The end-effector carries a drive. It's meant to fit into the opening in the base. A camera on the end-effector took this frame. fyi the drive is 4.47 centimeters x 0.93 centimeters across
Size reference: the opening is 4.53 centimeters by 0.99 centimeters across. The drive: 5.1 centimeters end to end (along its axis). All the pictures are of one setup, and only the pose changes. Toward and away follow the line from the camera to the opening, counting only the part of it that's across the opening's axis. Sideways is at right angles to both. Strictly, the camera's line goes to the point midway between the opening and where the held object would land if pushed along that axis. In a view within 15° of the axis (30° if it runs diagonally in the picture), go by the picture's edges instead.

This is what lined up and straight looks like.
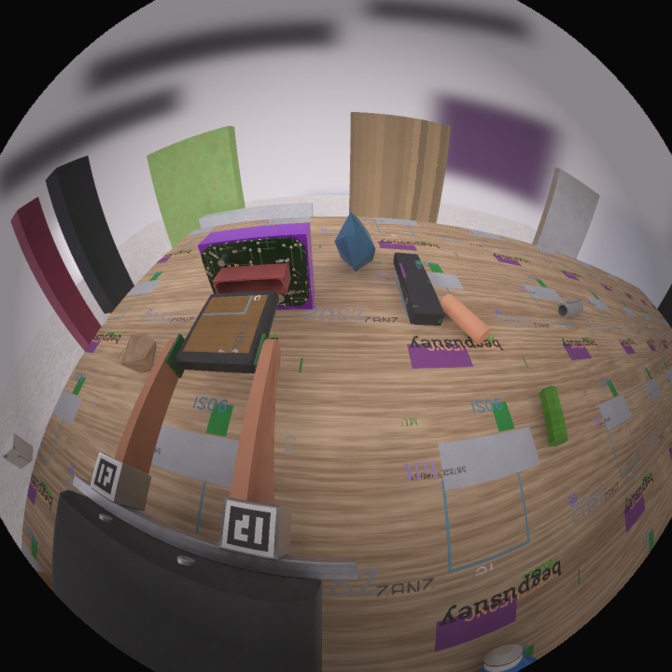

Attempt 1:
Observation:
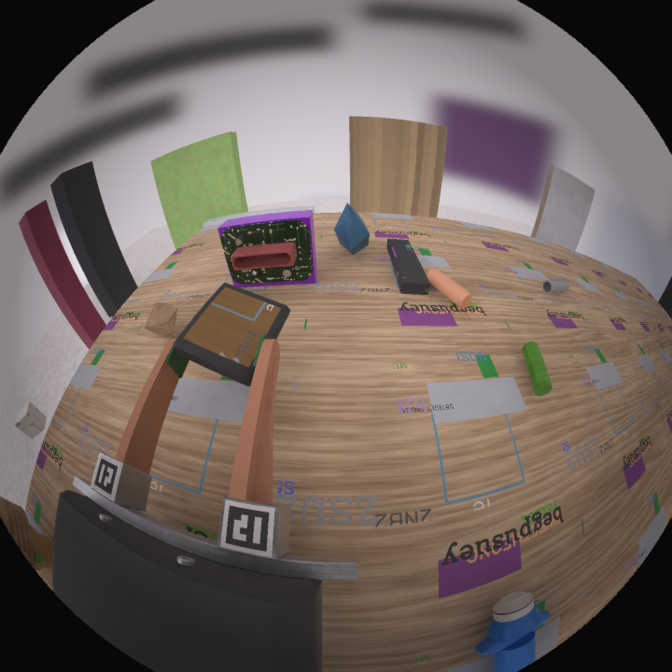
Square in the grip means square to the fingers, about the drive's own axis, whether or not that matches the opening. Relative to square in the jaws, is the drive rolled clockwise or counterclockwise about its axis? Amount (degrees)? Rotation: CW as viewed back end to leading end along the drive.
clockwise, 19°

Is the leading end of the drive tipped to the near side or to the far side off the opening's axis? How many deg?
near side, 6°
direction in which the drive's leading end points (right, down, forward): [0.20, -0.70, 0.68]

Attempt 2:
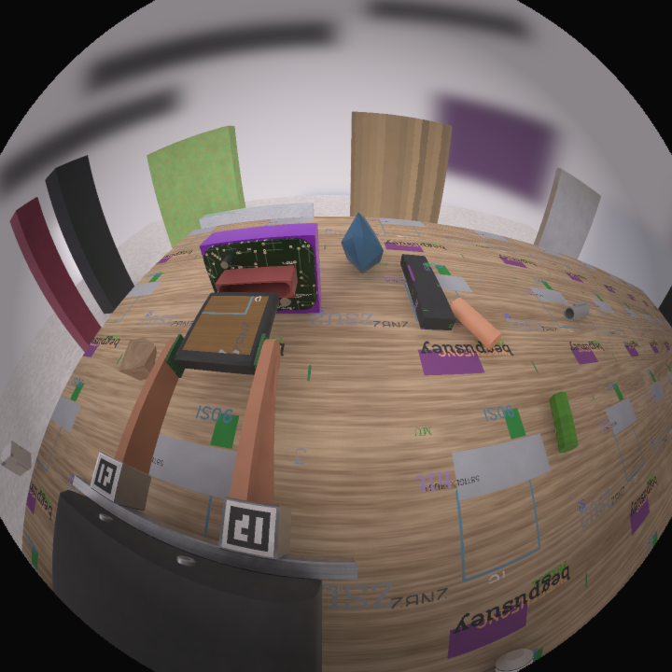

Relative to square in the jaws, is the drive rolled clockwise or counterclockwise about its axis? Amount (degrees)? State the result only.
clockwise, 3°

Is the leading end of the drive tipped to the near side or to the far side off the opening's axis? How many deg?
0°
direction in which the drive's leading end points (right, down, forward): [0.01, -0.72, 0.69]

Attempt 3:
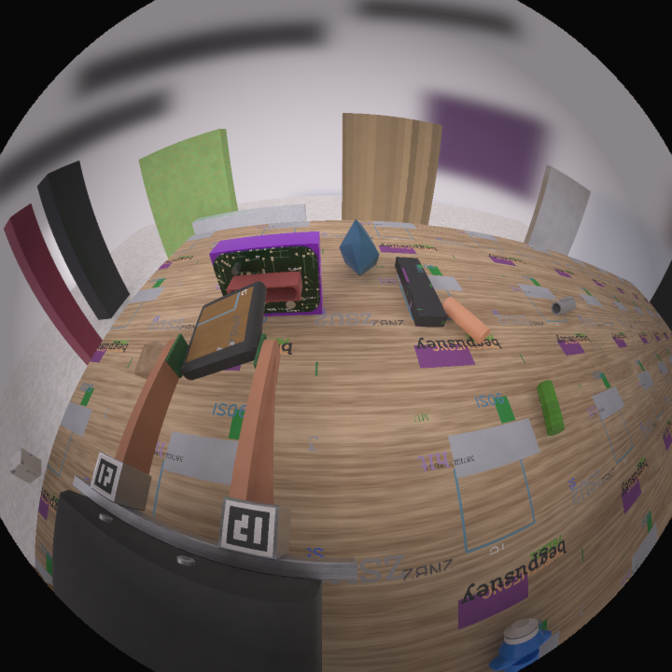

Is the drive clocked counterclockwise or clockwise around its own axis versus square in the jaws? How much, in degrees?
counterclockwise, 16°
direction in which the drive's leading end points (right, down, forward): [-0.16, -0.72, 0.68]

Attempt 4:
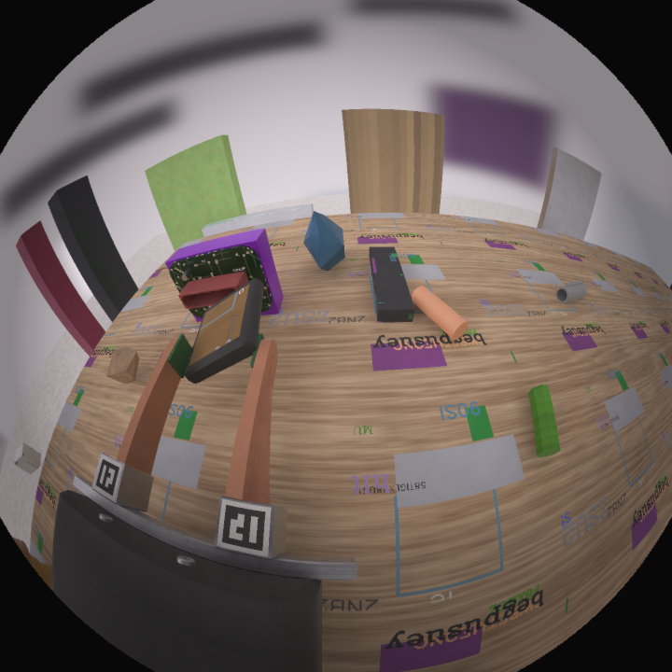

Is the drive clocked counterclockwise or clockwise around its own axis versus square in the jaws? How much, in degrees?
counterclockwise, 25°

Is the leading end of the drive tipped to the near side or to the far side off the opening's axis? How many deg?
far side, 8°
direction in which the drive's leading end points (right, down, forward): [-0.17, -0.70, 0.70]

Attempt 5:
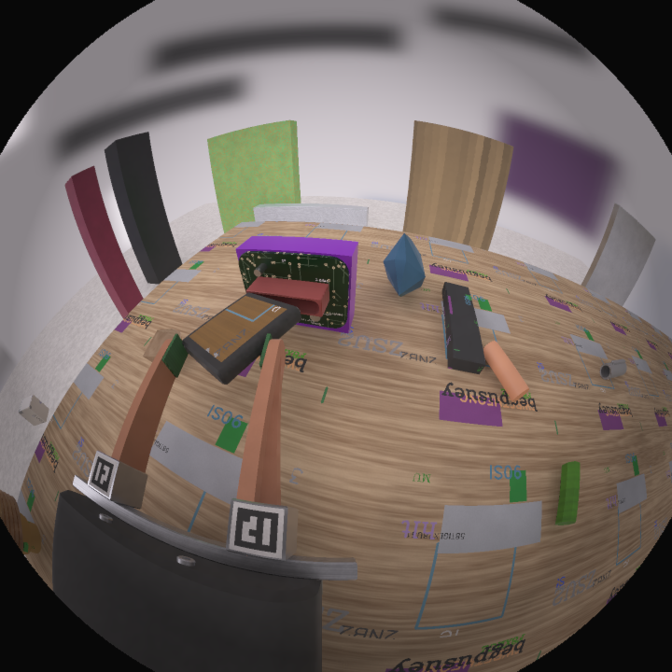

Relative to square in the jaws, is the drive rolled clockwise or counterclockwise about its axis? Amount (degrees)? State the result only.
counterclockwise, 8°
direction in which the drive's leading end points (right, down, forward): [0.56, -0.58, 0.59]

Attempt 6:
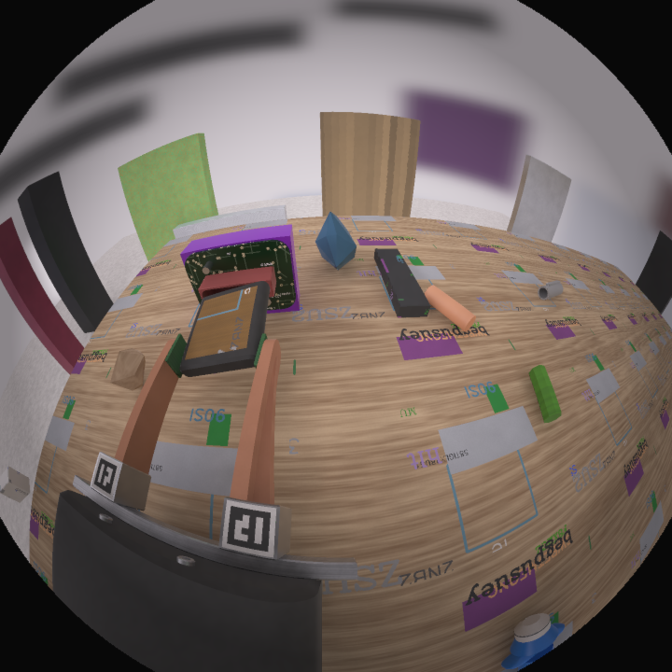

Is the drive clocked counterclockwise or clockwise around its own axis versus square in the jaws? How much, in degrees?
counterclockwise, 9°

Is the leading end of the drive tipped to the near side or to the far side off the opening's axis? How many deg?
near side, 5°
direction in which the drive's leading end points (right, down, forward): [-0.10, -0.78, 0.62]
